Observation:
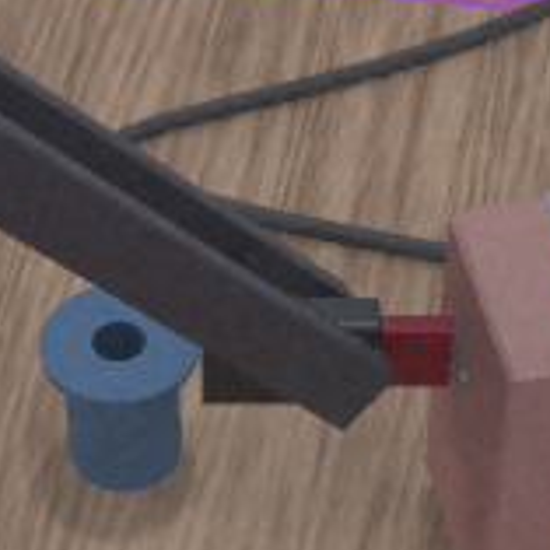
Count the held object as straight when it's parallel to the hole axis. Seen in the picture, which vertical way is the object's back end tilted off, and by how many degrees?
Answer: Up, 9°

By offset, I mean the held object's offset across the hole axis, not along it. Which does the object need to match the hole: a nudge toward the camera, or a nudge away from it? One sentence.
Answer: It needs a nudge away from the camera.

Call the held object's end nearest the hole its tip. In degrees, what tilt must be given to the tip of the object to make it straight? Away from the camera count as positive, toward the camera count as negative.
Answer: +7°

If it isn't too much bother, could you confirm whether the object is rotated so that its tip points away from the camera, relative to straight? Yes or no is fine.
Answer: No
